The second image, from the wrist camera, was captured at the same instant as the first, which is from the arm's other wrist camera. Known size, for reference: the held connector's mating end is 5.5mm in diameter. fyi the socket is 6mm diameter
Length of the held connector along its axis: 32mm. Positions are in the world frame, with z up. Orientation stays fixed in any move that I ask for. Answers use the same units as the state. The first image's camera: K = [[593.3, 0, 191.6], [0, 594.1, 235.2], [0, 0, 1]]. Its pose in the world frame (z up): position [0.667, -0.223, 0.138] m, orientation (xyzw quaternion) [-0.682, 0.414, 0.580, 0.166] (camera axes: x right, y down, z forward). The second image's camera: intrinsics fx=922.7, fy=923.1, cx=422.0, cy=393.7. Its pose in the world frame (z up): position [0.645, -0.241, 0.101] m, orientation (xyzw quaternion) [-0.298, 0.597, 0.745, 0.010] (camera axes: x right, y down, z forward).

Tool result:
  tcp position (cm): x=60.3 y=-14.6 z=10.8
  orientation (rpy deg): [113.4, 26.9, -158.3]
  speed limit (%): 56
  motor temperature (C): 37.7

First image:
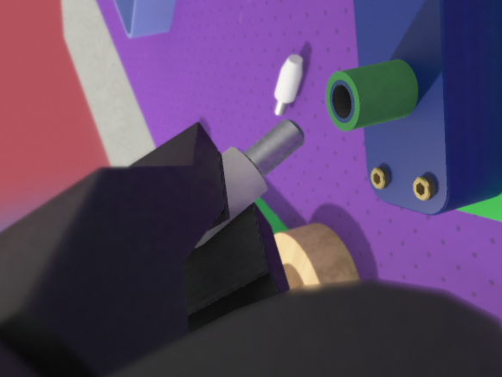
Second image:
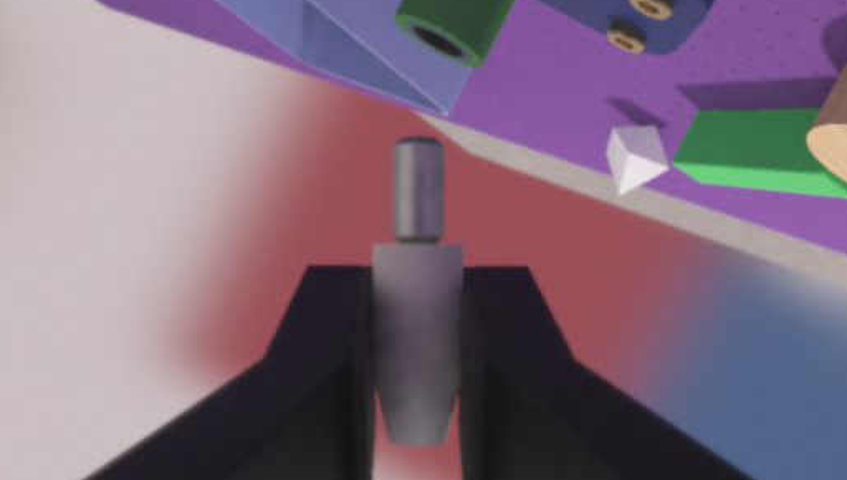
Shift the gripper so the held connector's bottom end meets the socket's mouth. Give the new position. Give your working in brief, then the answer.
Now at x=60.3 y=-14.6 z=10.8
Move by x=0.2 y=0.2 z=-1.0
x: 60.3 + 0.2 = 60.5
y: -14.6 + 0.2 = -14.4
z: 10.8 - 1.0 = 9.8
Answer: x=60.5 y=-14.4 z=9.8
